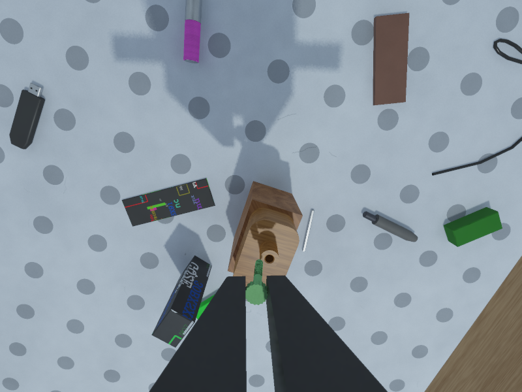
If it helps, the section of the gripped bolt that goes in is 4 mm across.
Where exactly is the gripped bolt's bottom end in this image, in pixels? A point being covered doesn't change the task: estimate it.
[259, 262]
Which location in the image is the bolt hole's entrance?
[269, 259]
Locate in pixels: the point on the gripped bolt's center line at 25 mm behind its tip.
[256, 290]
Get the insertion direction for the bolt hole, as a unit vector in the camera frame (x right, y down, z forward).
[-0.01, -0.27, 0.96]
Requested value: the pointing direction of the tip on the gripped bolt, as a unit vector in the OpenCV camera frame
[0.04, -0.23, 0.97]
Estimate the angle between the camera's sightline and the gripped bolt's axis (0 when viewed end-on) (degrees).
27 degrees
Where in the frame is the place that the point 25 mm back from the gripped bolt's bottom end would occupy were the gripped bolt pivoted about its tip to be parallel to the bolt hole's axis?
[259, 292]
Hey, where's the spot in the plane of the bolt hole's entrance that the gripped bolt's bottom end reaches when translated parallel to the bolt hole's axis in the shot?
[259, 259]
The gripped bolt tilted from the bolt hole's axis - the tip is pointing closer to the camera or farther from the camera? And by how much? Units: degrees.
Farther, 3 degrees
